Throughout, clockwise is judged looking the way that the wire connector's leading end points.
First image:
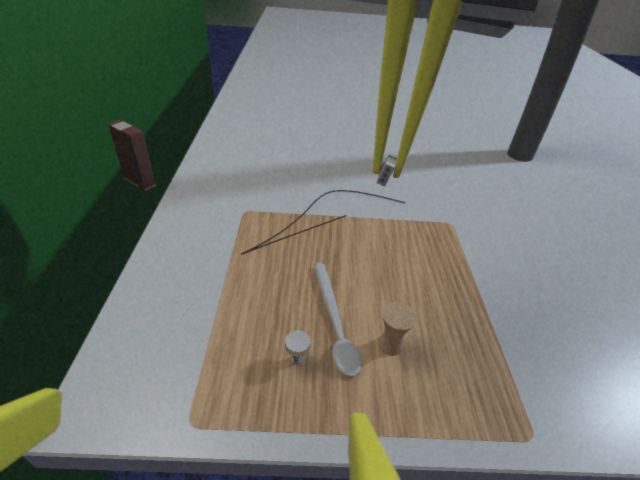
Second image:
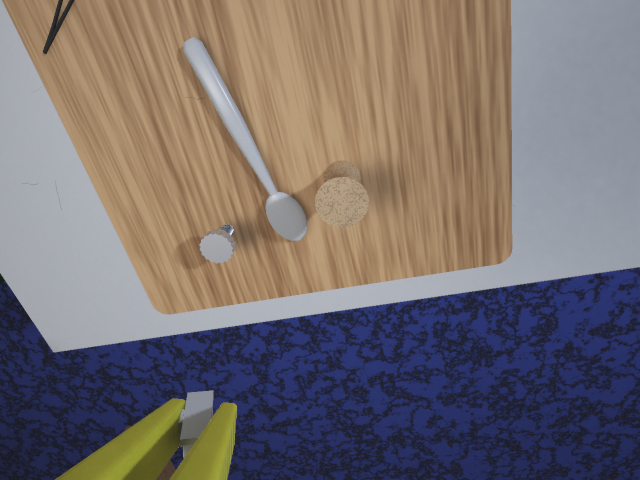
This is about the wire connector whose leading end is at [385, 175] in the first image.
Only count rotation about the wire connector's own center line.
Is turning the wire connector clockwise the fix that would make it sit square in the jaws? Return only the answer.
Yes

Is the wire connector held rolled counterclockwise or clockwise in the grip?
Counterclockwise
